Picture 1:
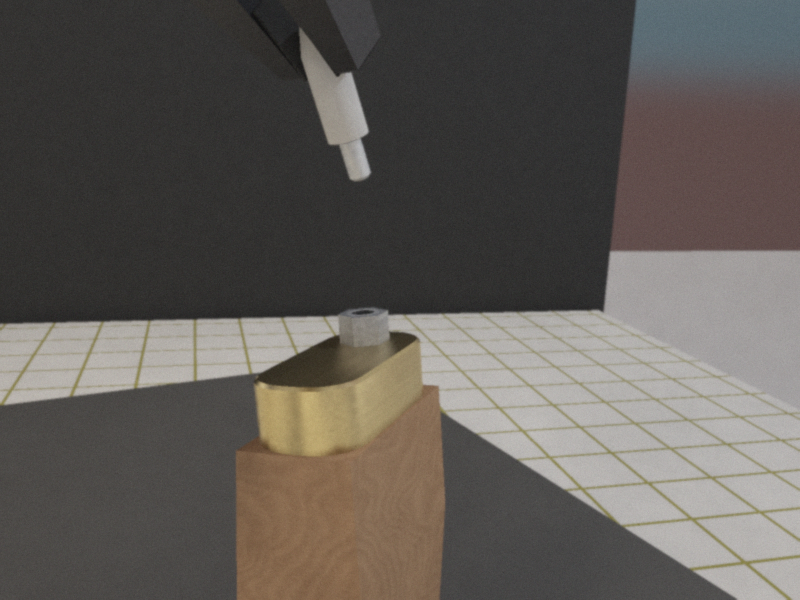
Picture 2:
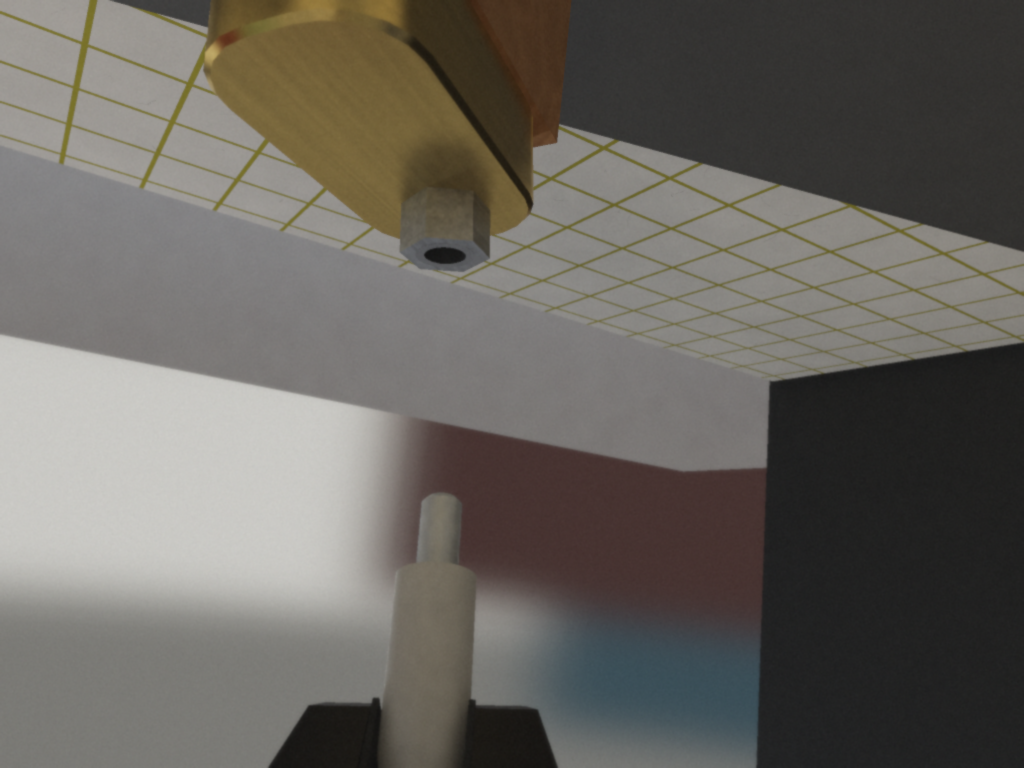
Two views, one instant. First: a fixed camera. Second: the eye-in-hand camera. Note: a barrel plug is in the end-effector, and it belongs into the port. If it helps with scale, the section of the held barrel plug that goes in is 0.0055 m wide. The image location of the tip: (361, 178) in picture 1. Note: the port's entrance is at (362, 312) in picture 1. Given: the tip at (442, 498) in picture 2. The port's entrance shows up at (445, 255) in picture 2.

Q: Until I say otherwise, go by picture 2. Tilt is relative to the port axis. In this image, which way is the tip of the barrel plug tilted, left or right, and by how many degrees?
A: Right, 3 degrees

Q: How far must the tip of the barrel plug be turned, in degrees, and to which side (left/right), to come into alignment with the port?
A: 3 degrees, left

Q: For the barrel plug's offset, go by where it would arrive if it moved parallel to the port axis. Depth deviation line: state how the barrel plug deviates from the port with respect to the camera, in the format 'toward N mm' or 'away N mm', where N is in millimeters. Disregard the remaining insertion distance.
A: away 3 mm

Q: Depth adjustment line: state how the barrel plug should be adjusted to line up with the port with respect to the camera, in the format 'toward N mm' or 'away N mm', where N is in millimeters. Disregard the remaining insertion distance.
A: toward 3 mm

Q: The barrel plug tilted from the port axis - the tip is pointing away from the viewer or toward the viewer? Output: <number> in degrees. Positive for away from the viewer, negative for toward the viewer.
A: 19

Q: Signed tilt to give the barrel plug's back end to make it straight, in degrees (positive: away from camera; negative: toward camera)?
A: +19°
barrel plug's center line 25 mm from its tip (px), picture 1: (331, 81)
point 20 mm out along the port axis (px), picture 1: (357, 236)
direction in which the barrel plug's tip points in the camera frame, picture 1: [0.26, 0.86, 0.43]
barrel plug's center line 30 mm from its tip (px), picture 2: (424, 736)
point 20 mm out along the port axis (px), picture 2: (442, 390)
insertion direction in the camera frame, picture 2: [0.00, -0.97, 0.25]
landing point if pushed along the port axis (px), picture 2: (447, 263)
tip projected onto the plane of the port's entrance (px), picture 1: (370, 310)

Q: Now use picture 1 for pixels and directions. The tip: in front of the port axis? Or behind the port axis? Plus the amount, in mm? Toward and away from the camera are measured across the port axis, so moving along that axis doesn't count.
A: behind, 2 mm

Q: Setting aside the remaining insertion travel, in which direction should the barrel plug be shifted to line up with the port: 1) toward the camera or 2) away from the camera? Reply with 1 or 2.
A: 1

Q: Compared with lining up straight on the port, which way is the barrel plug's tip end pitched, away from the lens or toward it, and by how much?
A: Away from the lens, 15°
